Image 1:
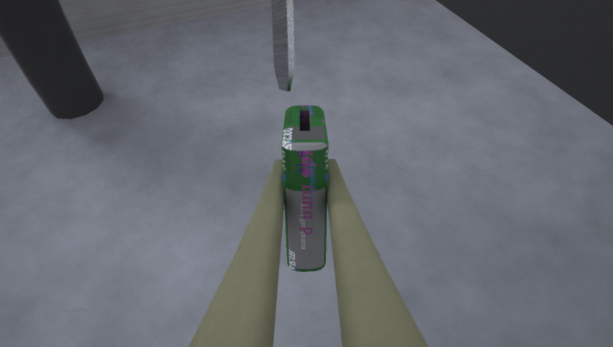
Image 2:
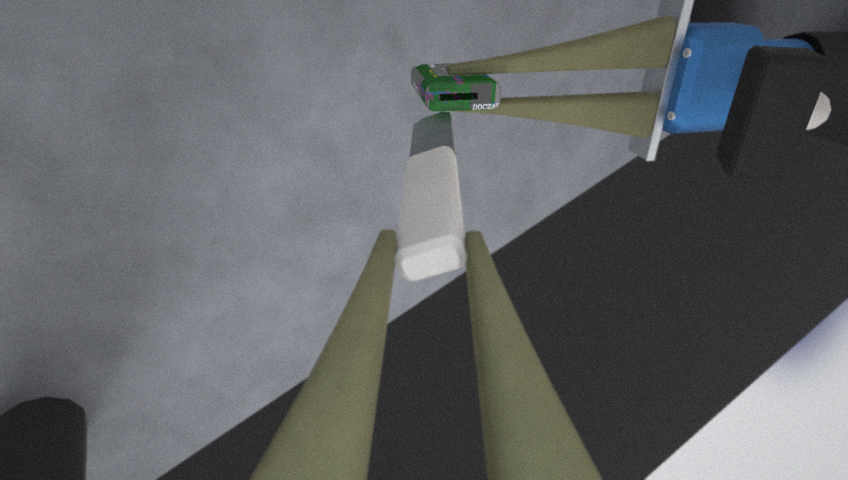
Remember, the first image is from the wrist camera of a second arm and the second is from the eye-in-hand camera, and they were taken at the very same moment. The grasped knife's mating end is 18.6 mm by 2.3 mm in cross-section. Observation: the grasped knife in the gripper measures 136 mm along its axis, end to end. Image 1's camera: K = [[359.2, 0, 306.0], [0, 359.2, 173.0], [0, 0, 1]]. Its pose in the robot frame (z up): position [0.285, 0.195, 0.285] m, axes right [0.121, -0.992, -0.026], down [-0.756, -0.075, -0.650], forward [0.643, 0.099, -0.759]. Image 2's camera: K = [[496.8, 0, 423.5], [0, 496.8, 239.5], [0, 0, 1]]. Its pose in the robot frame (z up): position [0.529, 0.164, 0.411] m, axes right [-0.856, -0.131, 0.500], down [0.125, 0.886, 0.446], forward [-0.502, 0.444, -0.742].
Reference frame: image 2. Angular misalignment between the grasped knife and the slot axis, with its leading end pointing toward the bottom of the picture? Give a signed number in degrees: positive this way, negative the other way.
0

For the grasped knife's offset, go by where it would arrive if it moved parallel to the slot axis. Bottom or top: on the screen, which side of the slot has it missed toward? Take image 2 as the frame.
bottom

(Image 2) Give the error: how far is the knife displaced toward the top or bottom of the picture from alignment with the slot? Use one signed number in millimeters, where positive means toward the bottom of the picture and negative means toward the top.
+7.4 mm

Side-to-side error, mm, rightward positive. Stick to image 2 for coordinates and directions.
-14.6 mm

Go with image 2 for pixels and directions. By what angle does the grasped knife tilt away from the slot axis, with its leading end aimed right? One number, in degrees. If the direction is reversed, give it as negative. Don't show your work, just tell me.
+11

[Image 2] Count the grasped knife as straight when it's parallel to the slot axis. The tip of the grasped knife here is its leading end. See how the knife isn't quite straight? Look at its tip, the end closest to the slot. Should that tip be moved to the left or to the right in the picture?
Left

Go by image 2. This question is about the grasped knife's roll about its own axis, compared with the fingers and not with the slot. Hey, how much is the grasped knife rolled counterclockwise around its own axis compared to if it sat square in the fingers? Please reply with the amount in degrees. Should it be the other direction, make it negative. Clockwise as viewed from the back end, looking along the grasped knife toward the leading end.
+20

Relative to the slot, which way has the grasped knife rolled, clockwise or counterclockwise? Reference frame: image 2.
counterclockwise

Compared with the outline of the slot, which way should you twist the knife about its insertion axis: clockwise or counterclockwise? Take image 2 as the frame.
Twist it clockwise.
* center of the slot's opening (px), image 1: [304, 119]
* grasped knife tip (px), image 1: [284, 90]
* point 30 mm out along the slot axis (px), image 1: [303, 27]
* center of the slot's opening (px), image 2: [458, 96]
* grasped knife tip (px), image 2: [432, 116]
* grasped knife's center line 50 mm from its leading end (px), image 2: [432, 149]
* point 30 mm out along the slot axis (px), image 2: [474, 112]
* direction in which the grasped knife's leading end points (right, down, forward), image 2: [0.02, -0.49, 0.87]
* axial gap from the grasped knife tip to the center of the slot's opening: 0.63 cm
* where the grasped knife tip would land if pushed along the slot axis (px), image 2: [430, 112]
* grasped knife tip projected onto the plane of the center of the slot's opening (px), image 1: [285, 106]
